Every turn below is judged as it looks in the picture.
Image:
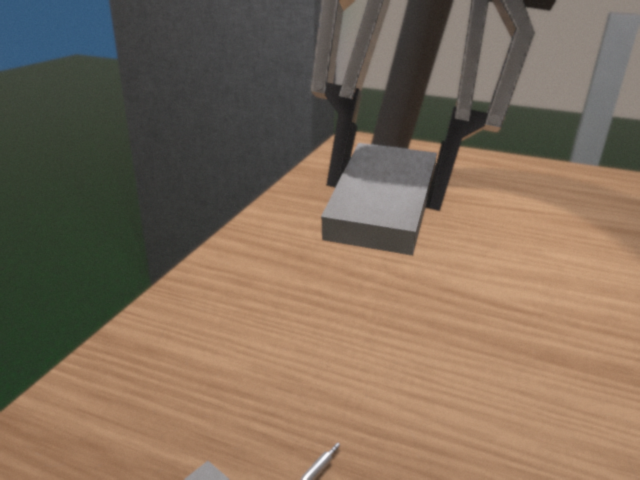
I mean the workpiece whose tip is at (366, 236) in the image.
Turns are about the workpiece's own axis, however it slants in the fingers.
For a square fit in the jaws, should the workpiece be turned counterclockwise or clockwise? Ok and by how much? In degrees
clockwise, 5 degrees
